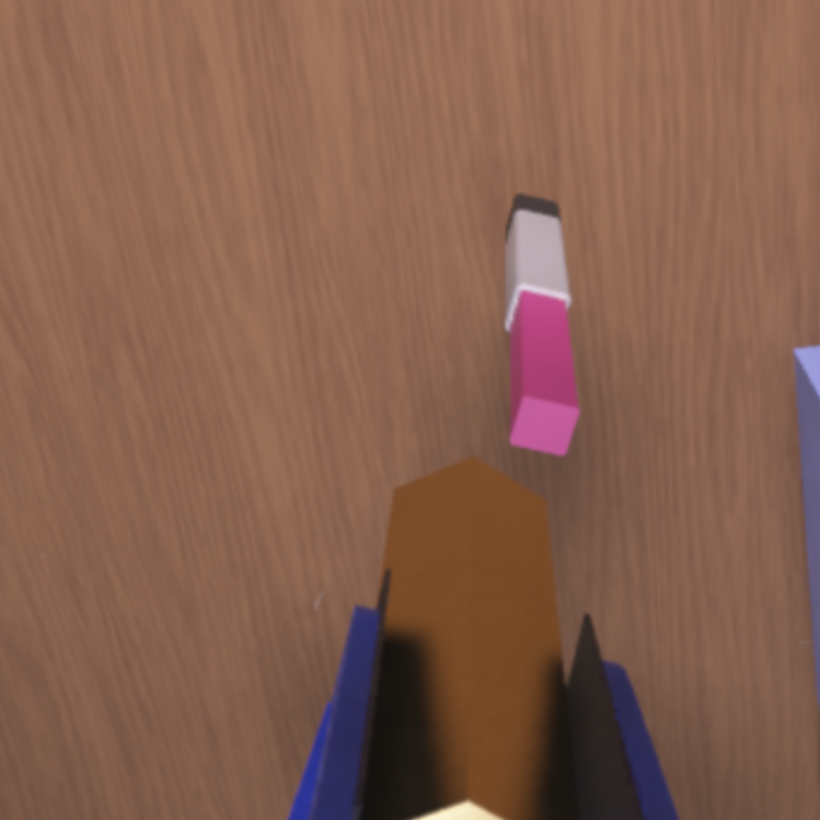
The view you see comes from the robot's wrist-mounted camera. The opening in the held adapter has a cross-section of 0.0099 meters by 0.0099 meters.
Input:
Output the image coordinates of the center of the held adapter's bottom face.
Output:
(466, 530)

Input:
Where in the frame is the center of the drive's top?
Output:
(544, 426)

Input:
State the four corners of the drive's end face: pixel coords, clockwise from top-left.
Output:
(523, 395), (580, 408), (564, 456), (509, 443)

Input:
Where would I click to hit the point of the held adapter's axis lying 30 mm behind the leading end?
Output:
(461, 732)

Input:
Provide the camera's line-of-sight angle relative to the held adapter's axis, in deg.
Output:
39 degrees

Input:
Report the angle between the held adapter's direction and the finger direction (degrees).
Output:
13 degrees

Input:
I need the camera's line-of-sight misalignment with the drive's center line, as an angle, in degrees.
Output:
36 degrees

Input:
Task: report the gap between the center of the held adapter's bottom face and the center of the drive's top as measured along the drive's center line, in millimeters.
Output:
26.6 mm

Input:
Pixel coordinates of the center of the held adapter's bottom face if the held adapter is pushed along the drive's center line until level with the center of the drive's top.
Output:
(474, 410)

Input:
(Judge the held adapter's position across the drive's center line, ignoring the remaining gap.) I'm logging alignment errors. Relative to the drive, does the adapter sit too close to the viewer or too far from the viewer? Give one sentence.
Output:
It sits too close to the viewer.

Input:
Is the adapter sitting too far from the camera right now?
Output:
No

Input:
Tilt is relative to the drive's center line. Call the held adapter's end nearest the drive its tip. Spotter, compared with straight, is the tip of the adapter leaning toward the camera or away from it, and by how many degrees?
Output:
Away from the camera, 3°

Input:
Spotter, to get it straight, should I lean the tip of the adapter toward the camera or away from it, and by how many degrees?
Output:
Toward the camera, 3°

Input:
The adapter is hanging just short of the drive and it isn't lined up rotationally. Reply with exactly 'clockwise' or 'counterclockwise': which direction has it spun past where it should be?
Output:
counterclockwise

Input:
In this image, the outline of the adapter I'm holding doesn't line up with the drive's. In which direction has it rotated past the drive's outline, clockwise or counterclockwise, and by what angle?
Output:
Counterclockwise, 9°.

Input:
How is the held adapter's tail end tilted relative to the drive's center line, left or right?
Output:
right
